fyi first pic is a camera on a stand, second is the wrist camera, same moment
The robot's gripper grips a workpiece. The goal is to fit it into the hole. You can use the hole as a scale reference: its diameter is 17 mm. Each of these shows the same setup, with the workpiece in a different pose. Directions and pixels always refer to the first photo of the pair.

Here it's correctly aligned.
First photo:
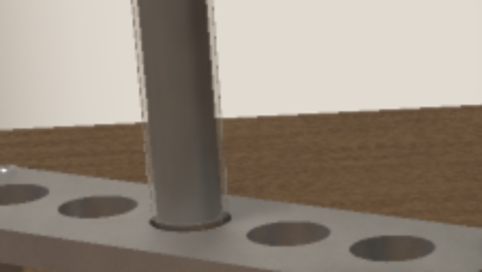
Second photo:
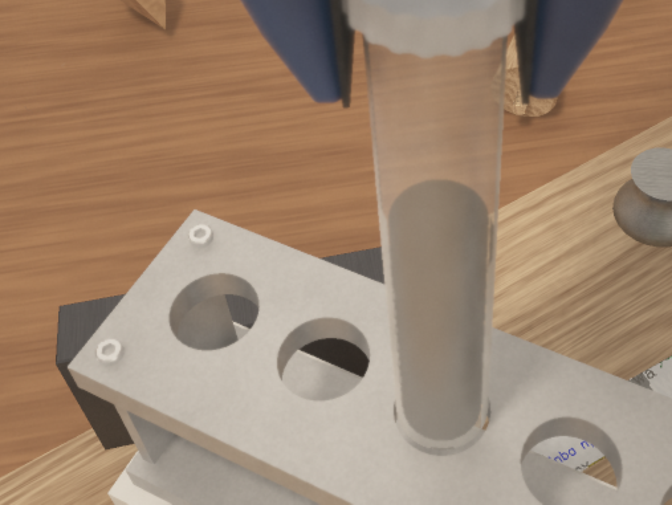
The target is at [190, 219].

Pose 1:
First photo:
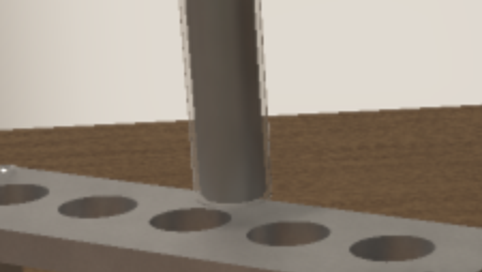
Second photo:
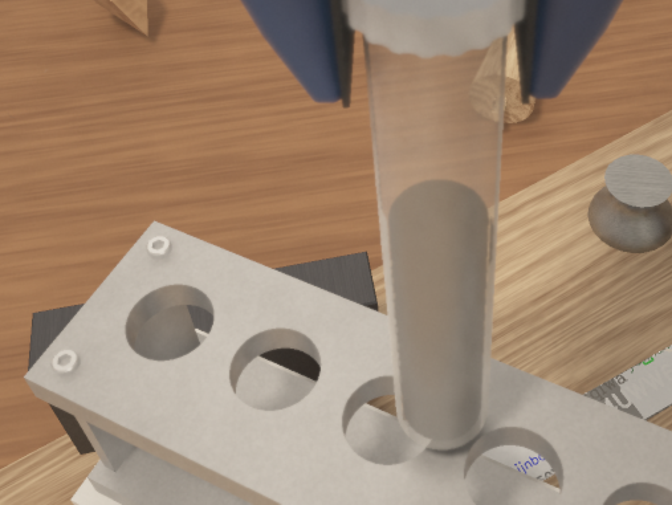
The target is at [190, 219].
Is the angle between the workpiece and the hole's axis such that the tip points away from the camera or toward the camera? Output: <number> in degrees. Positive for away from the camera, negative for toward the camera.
0
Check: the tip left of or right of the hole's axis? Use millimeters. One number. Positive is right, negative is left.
9
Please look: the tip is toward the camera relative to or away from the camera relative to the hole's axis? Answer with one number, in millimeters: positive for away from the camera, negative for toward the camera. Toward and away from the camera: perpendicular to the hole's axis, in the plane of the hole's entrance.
-2
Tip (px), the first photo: [233, 199]

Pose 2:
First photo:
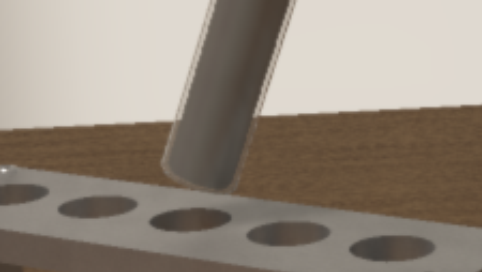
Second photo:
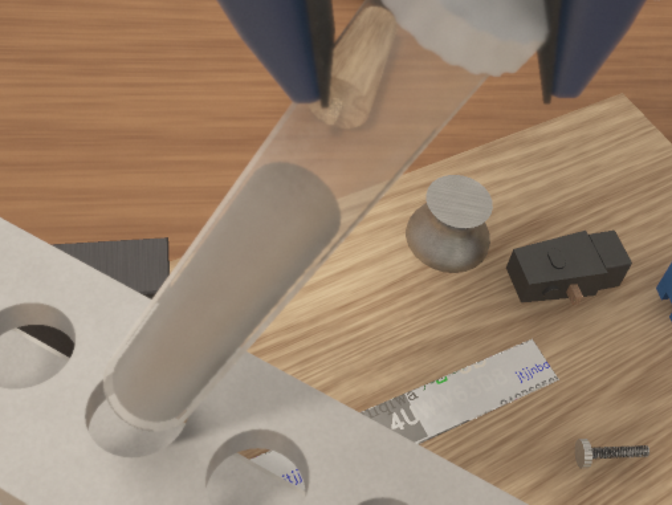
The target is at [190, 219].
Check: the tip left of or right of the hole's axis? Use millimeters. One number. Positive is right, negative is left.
2
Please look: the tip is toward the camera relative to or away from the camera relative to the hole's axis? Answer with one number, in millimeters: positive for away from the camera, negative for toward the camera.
-1
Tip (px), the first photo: [197, 180]

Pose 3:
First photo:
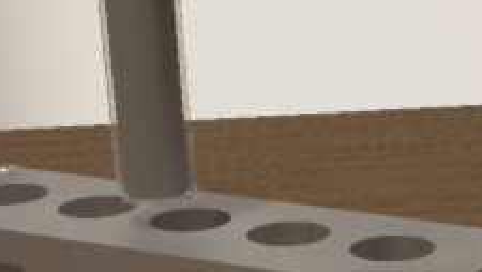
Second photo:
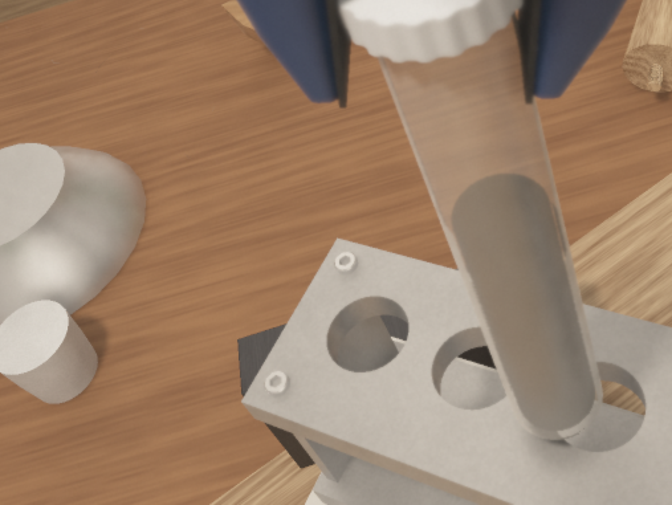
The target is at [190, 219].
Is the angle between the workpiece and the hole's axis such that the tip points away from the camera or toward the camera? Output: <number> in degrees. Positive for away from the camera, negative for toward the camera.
0
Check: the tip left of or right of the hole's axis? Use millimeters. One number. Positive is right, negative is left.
-6
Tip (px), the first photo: [157, 196]
